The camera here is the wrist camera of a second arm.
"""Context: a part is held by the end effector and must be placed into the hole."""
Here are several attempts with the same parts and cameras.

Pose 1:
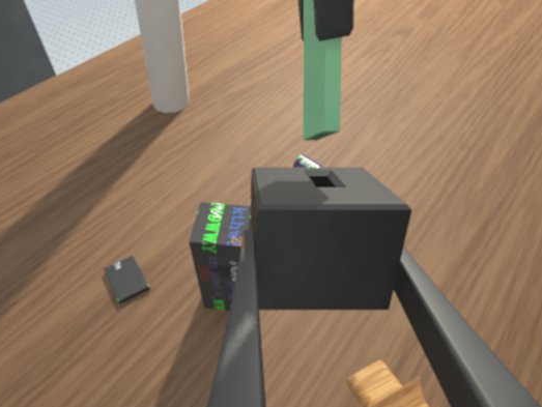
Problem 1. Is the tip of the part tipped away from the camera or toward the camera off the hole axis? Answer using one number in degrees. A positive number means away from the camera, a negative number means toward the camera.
-19
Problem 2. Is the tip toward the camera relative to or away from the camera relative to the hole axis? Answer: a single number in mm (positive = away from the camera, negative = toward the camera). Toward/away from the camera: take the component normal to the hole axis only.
-3.3
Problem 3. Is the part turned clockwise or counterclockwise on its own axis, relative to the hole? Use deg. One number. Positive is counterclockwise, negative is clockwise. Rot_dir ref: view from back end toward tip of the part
+13
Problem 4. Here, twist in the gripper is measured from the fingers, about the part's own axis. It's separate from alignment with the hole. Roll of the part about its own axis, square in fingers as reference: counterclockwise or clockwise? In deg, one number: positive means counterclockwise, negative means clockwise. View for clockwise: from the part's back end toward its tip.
+13
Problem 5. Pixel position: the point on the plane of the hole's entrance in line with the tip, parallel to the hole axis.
[316, 180]

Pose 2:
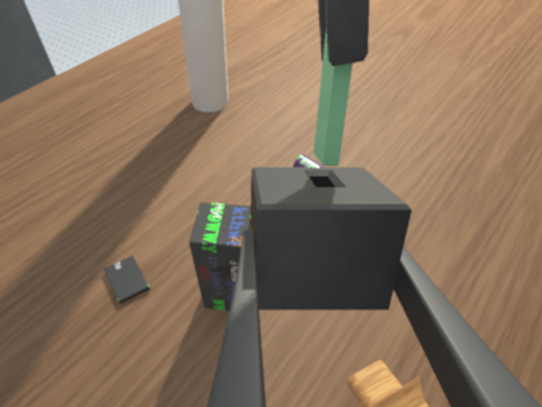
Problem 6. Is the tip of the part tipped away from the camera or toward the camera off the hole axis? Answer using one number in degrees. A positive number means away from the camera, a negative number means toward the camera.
0
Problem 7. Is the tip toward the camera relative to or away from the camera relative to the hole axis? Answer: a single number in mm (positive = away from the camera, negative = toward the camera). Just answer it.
-0.2
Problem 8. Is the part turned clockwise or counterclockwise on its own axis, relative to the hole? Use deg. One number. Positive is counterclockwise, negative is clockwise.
0
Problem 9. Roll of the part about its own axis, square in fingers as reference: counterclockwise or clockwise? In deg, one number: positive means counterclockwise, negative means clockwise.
+7
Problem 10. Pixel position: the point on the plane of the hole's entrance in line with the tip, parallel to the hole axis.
[323, 178]

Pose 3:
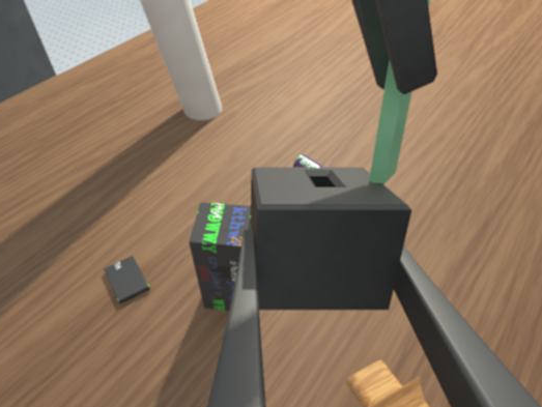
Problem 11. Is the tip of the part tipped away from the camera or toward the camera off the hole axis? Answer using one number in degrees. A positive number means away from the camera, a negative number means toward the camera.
0
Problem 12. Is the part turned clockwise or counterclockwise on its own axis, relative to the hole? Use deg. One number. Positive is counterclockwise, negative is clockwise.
-33
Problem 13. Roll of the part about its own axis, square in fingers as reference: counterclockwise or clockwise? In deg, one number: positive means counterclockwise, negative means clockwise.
-31
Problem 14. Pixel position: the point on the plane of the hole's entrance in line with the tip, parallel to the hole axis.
[382, 178]

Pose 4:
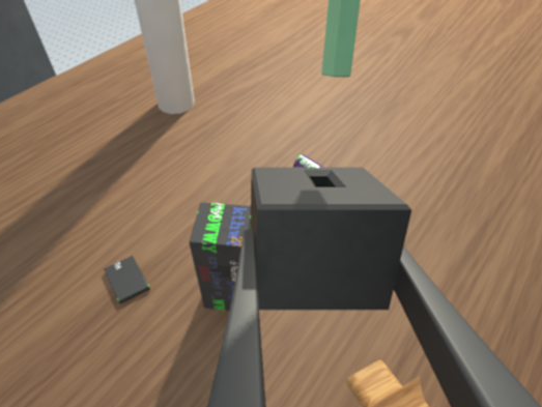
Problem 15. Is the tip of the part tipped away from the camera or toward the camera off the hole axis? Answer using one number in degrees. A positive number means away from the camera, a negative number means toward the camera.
0
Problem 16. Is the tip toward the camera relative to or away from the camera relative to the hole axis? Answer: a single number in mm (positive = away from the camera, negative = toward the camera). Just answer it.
0.0
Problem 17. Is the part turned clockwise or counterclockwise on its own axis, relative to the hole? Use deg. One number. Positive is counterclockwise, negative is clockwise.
0
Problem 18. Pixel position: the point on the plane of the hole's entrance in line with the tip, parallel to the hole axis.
[323, 177]

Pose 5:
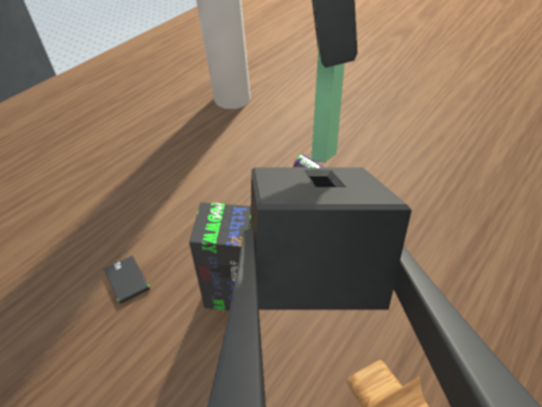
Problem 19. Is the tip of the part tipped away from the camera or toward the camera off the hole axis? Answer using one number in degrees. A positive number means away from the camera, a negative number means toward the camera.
-3
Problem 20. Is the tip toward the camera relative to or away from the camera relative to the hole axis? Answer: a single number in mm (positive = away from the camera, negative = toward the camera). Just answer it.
+2.9
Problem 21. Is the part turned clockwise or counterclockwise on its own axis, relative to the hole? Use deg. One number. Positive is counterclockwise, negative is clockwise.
-26
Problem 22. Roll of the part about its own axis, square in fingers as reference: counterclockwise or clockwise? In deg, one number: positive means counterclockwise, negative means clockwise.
-15
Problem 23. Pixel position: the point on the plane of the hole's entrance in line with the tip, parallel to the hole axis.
[322, 175]

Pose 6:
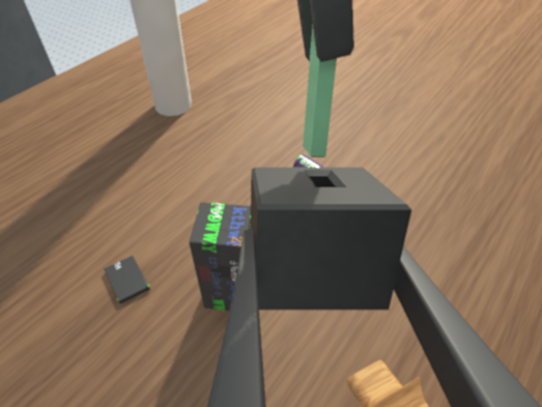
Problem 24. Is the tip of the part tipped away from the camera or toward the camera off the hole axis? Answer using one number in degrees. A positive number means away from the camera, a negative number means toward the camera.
0
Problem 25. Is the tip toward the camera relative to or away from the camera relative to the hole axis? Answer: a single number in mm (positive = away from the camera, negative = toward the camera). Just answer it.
+4.2
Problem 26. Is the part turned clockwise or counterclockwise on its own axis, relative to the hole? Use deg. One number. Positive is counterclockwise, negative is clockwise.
0
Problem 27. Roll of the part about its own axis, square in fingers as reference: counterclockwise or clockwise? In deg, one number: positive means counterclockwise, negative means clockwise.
0
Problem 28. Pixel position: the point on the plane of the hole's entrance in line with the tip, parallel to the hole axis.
[311, 173]

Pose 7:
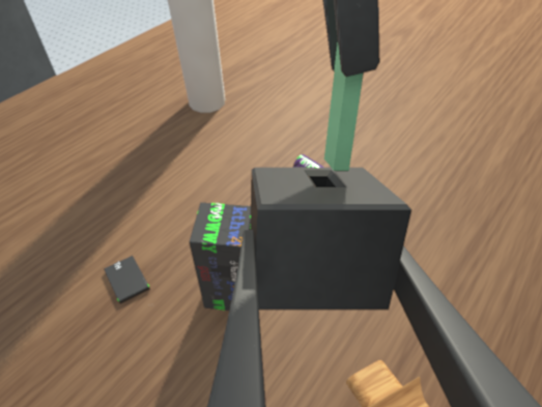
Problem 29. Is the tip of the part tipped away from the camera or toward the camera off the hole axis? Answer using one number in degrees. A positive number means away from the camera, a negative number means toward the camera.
-1
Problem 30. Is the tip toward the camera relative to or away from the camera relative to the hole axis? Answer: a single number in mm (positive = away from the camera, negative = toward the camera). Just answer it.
+2.1
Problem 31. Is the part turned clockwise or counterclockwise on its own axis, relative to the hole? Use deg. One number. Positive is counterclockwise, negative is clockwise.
-1
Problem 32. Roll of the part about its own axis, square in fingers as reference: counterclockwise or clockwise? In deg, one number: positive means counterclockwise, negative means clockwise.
+4
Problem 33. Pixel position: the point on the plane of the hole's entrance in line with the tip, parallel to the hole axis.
[334, 176]

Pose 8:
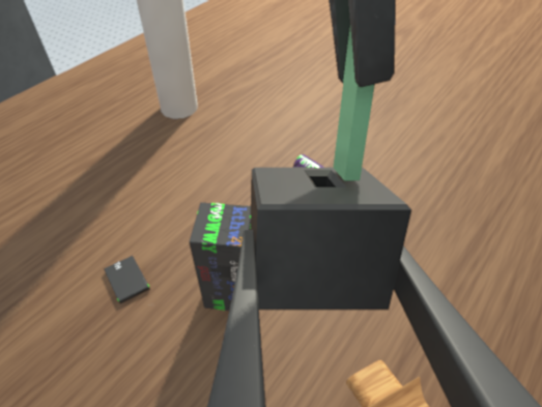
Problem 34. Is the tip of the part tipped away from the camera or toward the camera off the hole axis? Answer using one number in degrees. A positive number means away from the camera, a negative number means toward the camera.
0
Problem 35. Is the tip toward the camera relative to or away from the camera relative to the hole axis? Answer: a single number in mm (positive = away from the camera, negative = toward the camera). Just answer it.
+1.9
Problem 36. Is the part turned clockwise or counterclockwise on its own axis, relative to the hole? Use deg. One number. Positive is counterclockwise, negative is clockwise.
0
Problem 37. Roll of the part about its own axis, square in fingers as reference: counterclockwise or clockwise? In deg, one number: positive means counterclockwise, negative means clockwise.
0
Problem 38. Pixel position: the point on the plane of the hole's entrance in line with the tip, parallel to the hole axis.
[345, 177]
